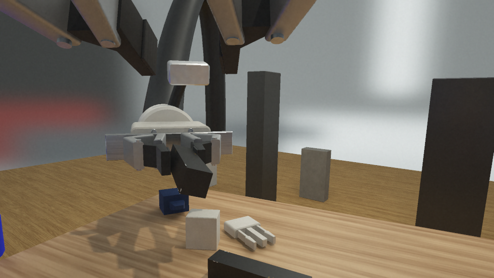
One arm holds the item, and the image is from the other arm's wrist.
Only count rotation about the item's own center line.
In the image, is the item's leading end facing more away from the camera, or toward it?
Toward
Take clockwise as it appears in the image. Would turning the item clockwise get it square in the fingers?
No
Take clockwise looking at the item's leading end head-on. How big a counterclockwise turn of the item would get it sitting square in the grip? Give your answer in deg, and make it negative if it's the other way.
17
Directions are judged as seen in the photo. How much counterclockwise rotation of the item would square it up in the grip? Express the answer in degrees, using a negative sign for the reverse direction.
17
